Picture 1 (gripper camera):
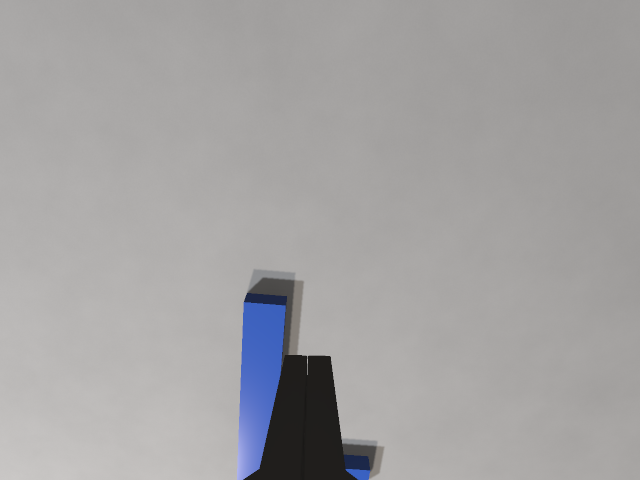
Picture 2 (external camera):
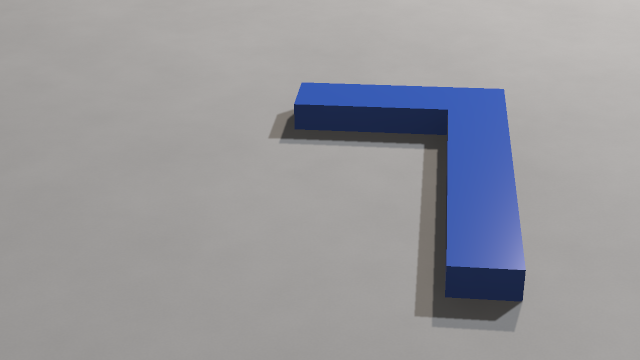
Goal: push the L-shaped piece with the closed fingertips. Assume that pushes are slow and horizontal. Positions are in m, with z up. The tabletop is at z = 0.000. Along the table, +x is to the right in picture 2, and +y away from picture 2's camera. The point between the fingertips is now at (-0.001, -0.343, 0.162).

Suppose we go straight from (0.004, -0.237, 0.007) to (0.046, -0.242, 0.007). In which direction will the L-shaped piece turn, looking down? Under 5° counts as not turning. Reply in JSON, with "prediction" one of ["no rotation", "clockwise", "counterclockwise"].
{"prediction": "counterclockwise"}
